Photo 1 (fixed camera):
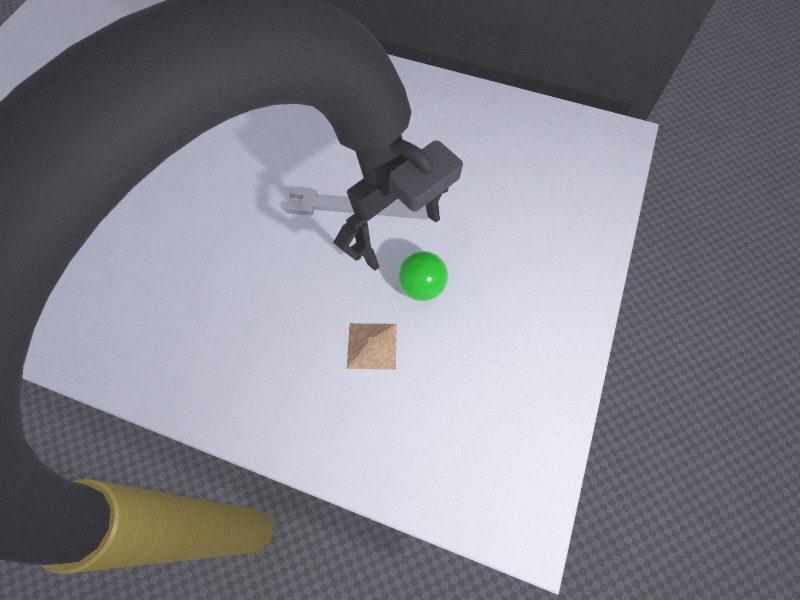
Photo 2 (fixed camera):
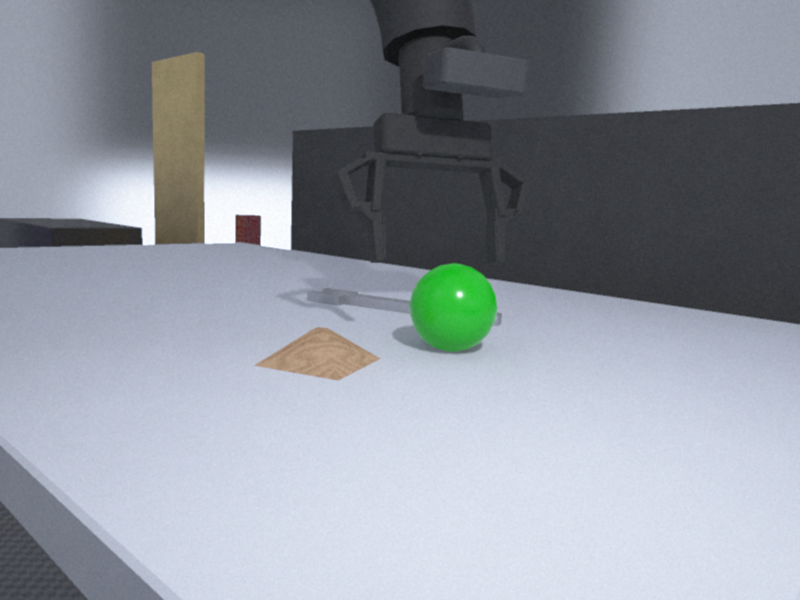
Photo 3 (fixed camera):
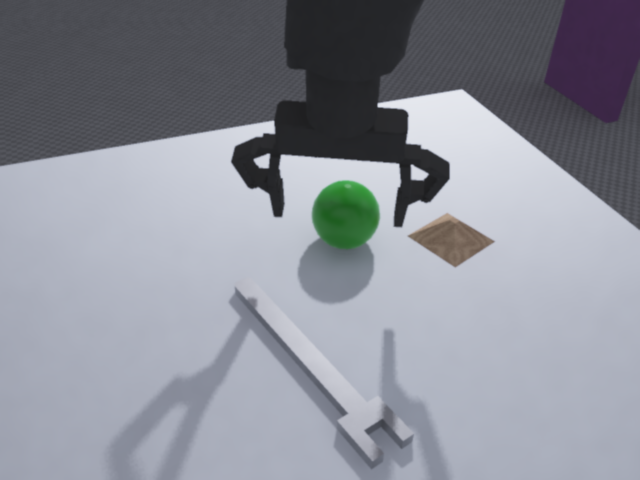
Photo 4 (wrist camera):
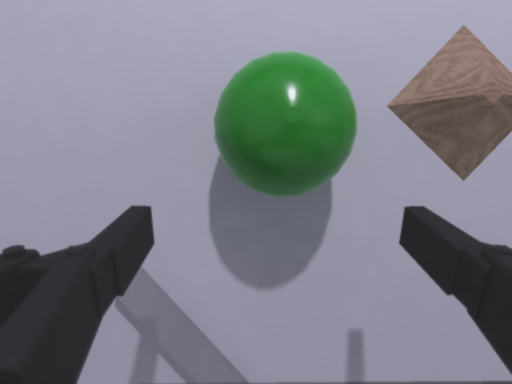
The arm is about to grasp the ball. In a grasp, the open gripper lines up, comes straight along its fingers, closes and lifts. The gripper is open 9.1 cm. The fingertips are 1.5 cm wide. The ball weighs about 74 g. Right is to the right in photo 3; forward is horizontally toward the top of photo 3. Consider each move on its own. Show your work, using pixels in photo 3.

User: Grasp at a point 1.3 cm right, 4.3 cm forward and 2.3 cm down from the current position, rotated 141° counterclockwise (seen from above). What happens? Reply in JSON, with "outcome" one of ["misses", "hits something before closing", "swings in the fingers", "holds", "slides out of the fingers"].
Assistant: Open fingertips: (314, 186) and (388, 230)
Their height above the table: 3.6 cm
Way in: clear.
The fingers overlap it by 2.5 cm from their tips.
Width at the pads: 5.9 cm
Once gripped, the pads press on it about 10° from head-on.
Weight: about 74 g
Center of mass: (345, 214)
The pads can hold that.
Answer: {"outcome": "holds"}

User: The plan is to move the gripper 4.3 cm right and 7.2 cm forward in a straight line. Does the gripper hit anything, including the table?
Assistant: Path of the gripper's tip: (338, 215) to (383, 169)
Height above the table: 5.9 cm to 5.9 cm
Nothing is in the way.
Answer: No.

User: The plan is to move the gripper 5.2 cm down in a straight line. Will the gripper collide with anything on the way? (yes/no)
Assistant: Path of the gripper's tip: (338, 215) to (335, 262)
Height above the table: 5.9 cm to 0.7 cm
Nothing is in the way.
Answer: no

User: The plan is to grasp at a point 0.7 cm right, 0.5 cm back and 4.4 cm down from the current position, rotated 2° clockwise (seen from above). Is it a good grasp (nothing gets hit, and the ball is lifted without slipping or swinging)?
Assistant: Open fingertips: (292, 254) and (397, 265)
Their height above the table: 1.4 cm
Way in: clear.
Between the pads: nothing. They close 0.8 cm to the side of it.
Answer: No

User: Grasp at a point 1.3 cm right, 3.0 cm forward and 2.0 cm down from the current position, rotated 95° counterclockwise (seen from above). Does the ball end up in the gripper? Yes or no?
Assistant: Open fingertips: (352, 246) and (350, 184)
Their height above the table: 3.8 cm
Way in: clear.
The fingers overlap it by 2.3 cm from their tips.
Width at the pads: 5.8 cm
Once gripped, the pads press on it about 10° from head-on.
Weight: about 74 g
Center of mass: (345, 214)
The pads can hold that.
Answer: Yes
